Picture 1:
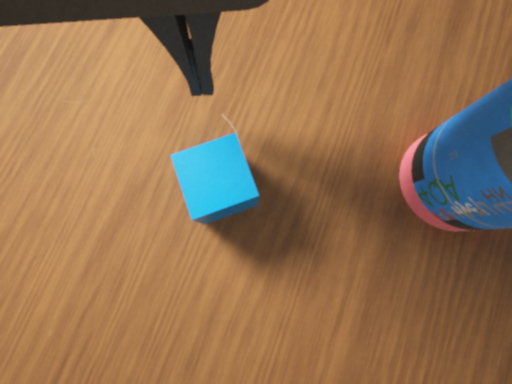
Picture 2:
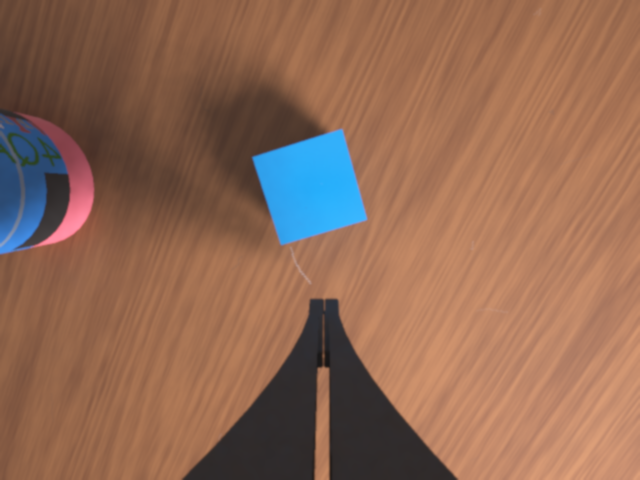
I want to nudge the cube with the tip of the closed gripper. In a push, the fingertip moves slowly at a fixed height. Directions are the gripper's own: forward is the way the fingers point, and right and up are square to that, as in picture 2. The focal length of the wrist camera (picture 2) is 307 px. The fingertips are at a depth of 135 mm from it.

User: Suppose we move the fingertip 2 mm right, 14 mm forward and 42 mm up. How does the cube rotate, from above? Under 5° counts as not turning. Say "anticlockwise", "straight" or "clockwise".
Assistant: anticlockwise

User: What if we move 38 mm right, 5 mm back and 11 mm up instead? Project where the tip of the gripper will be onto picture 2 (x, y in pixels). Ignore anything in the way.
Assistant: (416, 295)
